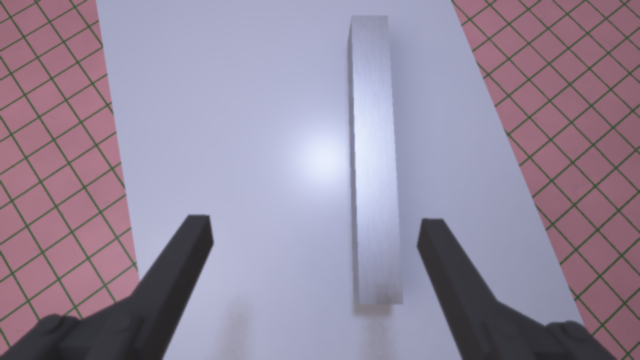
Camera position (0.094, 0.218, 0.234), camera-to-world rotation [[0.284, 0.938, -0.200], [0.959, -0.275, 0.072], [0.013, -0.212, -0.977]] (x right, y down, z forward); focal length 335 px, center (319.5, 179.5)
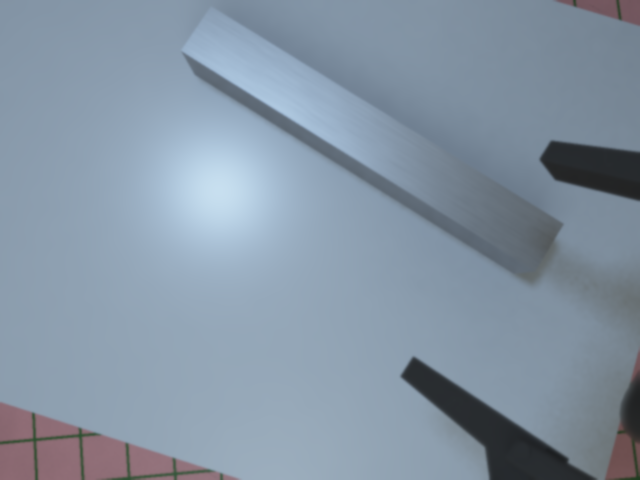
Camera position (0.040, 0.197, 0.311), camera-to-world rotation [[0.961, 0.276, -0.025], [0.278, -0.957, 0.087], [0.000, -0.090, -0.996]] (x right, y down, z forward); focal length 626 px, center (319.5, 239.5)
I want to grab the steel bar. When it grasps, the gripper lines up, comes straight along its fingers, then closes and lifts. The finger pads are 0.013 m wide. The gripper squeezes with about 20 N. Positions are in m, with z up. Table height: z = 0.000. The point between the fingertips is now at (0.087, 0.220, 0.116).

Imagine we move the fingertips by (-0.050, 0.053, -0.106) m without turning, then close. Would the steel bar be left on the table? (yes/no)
no

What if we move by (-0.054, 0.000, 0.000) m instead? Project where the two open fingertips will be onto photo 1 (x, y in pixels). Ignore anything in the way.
(180, 92) and (370, 96)

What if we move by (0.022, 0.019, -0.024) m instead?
(286, 272) and (462, 275)
